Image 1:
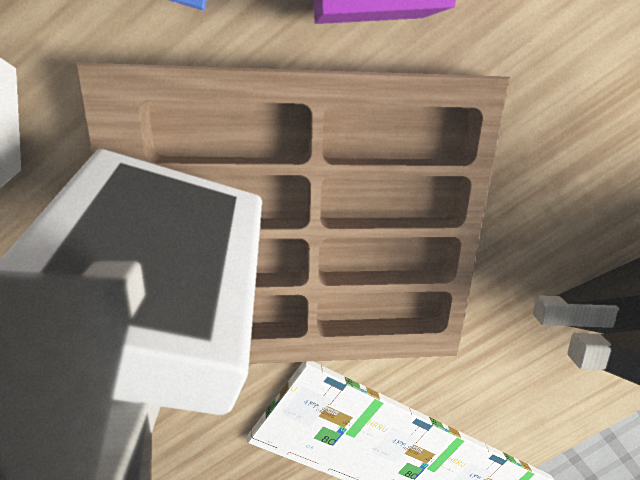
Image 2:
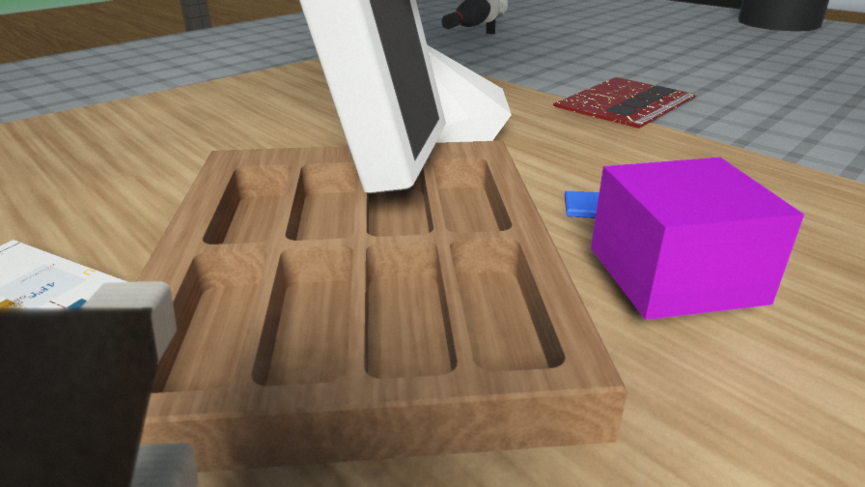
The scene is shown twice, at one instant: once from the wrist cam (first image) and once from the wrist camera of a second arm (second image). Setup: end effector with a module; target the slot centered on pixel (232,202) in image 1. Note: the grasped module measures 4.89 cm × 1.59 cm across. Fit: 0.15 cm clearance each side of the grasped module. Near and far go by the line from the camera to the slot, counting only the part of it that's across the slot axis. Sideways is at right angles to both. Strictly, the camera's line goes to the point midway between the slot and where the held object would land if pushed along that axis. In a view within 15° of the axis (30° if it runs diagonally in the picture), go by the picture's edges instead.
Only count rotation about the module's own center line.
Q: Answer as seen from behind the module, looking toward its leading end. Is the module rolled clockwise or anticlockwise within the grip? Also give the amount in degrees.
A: 19 degrees clockwise
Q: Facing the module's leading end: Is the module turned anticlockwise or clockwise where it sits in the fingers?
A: Anticlockwise
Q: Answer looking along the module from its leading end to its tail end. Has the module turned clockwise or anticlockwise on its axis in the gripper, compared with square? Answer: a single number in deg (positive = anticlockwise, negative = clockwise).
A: 19
